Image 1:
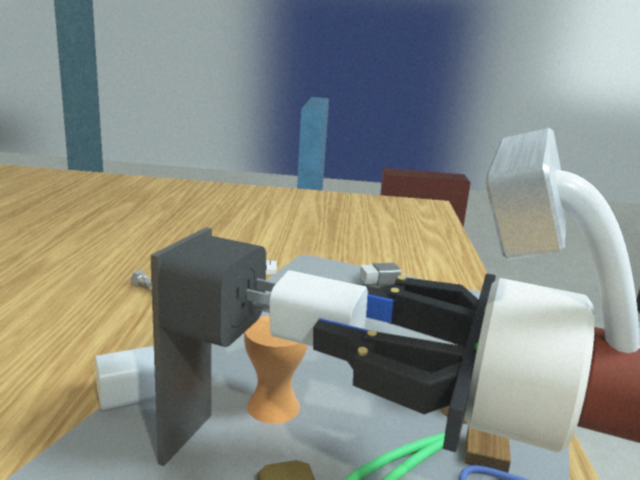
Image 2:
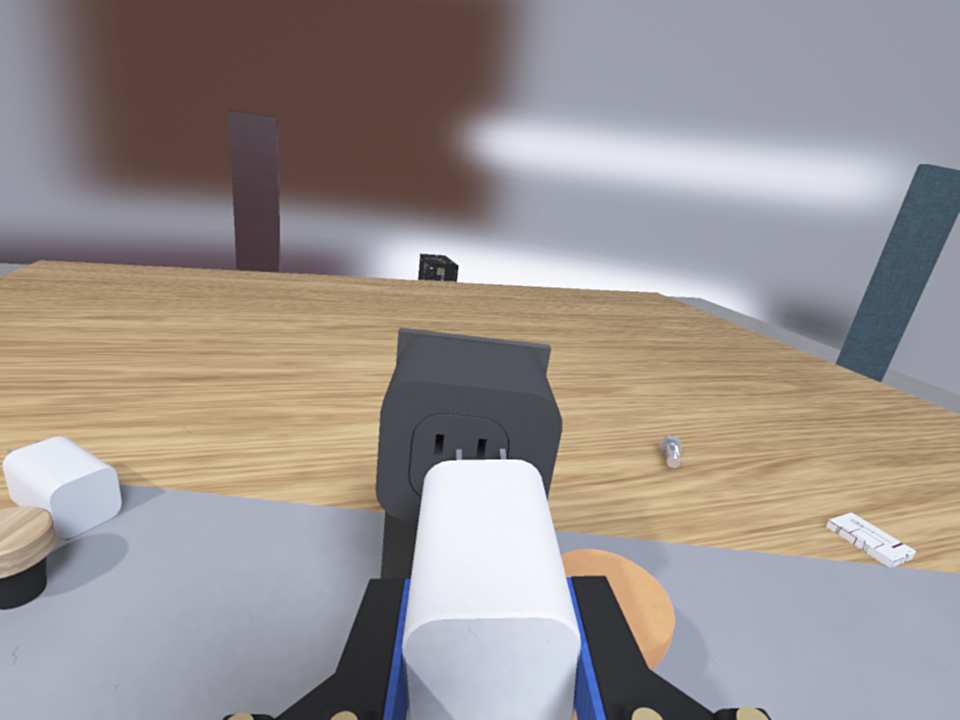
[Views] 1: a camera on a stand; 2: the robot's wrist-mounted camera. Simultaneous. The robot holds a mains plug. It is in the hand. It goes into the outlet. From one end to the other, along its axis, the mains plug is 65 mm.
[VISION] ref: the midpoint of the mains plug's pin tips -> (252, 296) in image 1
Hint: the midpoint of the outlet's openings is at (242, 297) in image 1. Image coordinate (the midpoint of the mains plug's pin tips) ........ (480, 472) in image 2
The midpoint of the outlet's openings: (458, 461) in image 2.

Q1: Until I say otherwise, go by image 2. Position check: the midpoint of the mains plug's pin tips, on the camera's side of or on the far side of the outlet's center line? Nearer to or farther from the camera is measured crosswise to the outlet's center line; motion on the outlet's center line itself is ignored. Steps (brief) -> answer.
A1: Image 2: leading end at (480, 472), outlet at (458, 461)
Image 1: leading end at (252, 296), outlet at (242, 297)
Let g be the gap along the axis, d the offset away from image 2's camera, and s the offset to the right in image 2
s ≈ 6.8 mm
In image 2 it looks 3.0 mm out along the axis: 0.55 g + 0.84 d - 0.03 s = 3.0
In image 1 it looks 5.0 mm out along the axis: 0.91 g + 0.25 d + 0.34 s = 5.0
Solving: g = 2.3 mm, d = 2.3 mm
=> Far side

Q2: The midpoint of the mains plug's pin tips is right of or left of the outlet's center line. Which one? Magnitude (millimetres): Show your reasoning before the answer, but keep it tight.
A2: Leading end at (480, 472), outlet at (458, 461)
Gap along the axis ≈ 2.3 mm
Pushed straight in, it lands at (480, 468)
Its miss has a component of 22.5 px right
Scale that way ≈ 3.29 px/mm
Offset = 22.5 / 3.29 = 6.8 mm
=> 6.8 mm right

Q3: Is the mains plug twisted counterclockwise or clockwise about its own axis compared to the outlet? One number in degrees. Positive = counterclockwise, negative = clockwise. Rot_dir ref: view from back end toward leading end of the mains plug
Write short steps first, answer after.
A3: Across its leading end, its midline runs from (457, 472) to (504, 472)
Matched to the outlet, that would run from (457, 470) to (504, 474)
So it's rolled about 8° counterclockwise
=> 8
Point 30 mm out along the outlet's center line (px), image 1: (290, 309)
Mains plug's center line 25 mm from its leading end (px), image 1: (291, 305)
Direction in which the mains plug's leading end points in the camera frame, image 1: [-0.93, -0.18, 0.32]
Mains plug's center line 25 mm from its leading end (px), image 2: (483, 529)
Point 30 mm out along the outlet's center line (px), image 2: (455, 529)
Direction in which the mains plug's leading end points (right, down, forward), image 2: [-0.01, -0.36, 0.93]
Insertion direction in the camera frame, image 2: [-0.01, -0.36, 0.93]
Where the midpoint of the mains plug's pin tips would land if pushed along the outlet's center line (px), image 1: (248, 295)
